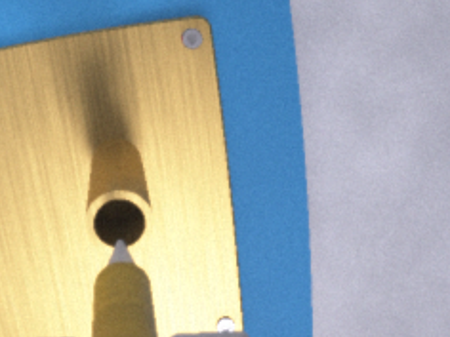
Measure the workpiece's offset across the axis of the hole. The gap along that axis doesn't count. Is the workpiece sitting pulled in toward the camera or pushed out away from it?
Pushed out away from the camera, 1.1 mm.
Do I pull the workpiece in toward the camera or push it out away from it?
Pull it in toward the camera, 1.1 mm.
